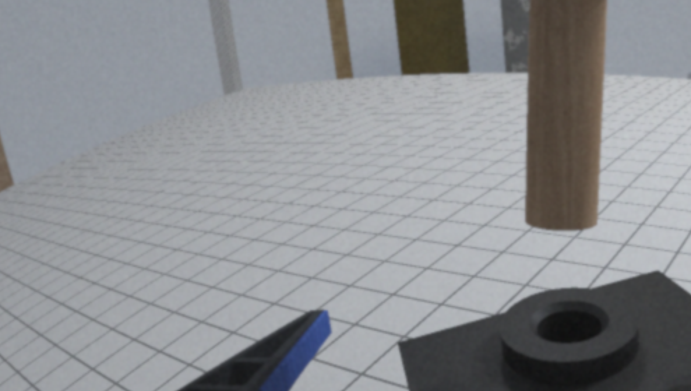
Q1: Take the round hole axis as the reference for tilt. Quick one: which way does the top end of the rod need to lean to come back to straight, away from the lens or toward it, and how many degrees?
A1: Toward the lens, 8°
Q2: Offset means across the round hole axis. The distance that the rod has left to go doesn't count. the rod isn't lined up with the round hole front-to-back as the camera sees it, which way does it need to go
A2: back, away from the camera
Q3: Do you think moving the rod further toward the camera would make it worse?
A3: Yes
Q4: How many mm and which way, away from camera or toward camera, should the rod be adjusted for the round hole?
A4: 5.8 mm away from the camera.
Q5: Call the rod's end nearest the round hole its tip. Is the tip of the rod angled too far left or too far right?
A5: Too far left
